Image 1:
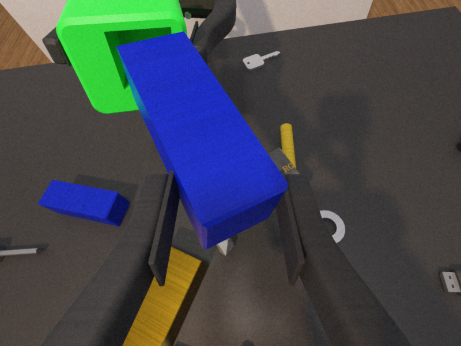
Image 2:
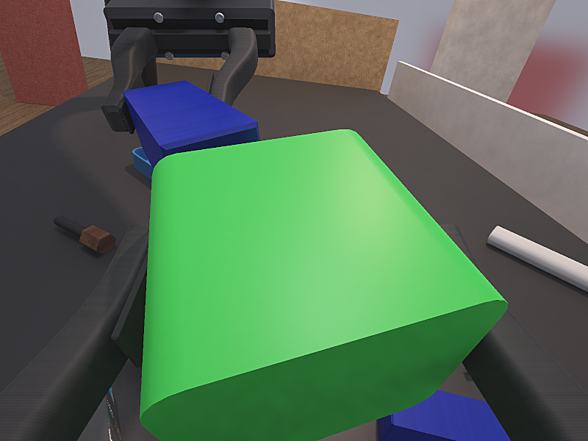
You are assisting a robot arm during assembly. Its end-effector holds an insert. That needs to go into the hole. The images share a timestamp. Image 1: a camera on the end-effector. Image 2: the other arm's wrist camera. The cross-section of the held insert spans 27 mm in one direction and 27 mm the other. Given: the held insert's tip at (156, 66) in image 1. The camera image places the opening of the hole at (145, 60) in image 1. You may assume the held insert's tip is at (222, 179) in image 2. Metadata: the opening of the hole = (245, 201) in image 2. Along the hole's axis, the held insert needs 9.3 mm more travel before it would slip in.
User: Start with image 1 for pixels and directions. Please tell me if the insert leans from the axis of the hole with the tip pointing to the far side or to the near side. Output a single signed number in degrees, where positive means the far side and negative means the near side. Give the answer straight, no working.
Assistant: -7
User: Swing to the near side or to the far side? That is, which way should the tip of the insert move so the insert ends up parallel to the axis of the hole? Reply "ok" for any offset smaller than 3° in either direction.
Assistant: Far side
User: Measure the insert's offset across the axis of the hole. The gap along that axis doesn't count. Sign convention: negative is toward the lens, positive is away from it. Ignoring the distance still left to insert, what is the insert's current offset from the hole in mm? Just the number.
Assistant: -2.5
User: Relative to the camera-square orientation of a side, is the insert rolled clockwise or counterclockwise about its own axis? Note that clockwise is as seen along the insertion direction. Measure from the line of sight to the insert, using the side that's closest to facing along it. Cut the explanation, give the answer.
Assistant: Clockwise
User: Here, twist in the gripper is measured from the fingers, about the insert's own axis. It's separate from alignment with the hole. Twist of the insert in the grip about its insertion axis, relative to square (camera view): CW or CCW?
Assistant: CW
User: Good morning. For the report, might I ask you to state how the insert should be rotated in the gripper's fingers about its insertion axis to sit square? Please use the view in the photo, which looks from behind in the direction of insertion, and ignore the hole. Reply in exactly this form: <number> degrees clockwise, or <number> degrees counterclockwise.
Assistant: 5 degrees counterclockwise
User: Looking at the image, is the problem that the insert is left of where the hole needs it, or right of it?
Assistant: It's right of it.
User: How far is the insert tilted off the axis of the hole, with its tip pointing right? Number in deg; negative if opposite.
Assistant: -16
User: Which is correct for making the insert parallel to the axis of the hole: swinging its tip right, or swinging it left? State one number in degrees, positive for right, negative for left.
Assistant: 16
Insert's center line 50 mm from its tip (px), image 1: (204, 153)
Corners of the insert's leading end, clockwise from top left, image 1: (119, 46), (180, 32), (185, 81), (135, 95)
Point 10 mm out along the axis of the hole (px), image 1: (146, 72)
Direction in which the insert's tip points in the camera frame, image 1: [-0.46, -0.79, 0.40]
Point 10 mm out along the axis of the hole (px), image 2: (239, 180)
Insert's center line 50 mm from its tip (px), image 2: (179, 132)
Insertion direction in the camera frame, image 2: [0.28, 0.66, -0.69]
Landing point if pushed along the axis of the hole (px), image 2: (227, 199)
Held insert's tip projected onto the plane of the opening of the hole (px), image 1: (155, 55)
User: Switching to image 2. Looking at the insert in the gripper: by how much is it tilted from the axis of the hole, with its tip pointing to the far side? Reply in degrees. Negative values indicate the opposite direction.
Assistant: -9
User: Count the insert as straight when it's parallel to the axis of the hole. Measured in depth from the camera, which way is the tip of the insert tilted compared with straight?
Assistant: Toward the camera
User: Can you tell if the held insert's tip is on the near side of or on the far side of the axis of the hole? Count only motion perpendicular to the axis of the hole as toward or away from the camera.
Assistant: Near side
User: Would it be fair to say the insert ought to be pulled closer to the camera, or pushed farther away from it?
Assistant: pushed
